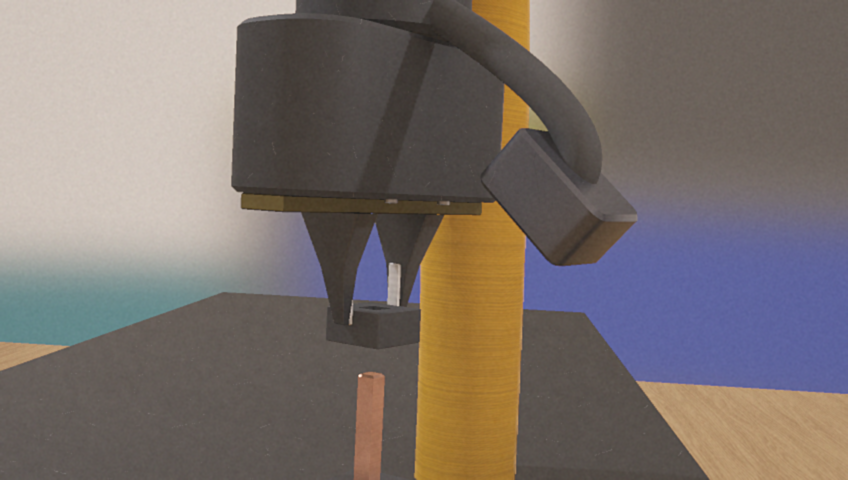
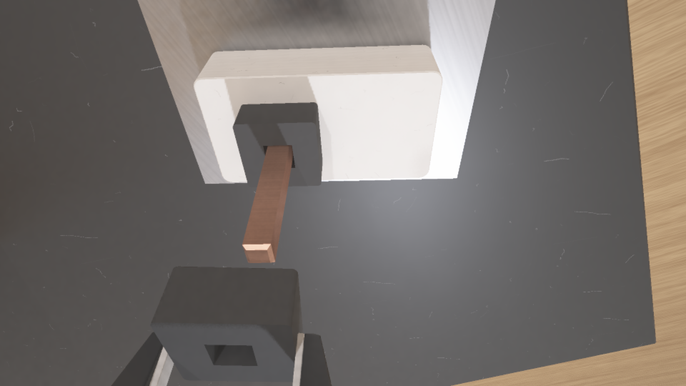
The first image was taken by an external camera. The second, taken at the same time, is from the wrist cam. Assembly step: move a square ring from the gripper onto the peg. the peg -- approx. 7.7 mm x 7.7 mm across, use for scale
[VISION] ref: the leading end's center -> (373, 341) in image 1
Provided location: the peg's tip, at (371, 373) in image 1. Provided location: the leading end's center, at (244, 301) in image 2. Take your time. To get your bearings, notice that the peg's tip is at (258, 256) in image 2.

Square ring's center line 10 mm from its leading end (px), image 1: (374, 316)
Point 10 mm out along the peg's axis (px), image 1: (372, 349)
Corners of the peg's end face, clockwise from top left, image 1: (361, 373), (370, 371), (381, 373), (373, 375)
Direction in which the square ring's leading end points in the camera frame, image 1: [-0.05, 1.00, 0.05]
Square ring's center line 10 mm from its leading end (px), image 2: (235, 339)
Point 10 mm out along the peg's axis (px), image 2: (251, 288)
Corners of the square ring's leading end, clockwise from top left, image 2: (171, 265), (297, 268), (303, 330), (200, 328)
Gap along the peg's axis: 12.9 mm
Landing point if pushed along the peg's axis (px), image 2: (253, 259)
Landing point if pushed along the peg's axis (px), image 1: (371, 372)
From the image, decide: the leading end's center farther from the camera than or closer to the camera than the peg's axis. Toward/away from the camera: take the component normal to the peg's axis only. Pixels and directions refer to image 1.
Farther
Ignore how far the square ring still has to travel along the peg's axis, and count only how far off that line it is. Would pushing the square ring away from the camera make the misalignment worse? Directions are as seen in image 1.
Yes
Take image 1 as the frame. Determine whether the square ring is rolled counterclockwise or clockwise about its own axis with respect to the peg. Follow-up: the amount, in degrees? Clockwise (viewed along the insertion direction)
4° clockwise
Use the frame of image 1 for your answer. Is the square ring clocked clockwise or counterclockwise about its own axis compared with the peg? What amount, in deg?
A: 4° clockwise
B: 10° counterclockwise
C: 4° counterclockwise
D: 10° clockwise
A
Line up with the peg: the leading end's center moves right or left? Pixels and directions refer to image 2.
Right
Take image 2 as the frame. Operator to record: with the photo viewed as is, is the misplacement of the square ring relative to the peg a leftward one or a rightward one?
Leftward
